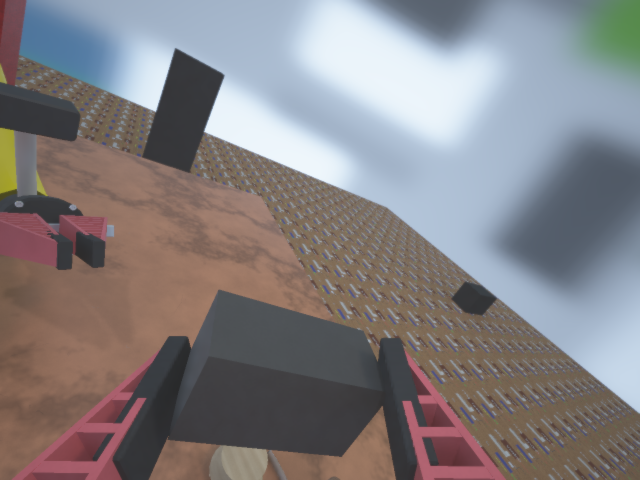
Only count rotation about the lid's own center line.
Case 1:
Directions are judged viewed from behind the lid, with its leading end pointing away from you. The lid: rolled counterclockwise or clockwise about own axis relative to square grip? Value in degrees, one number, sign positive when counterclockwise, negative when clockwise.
-28
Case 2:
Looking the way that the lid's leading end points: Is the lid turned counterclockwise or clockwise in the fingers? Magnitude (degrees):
clockwise, 28°
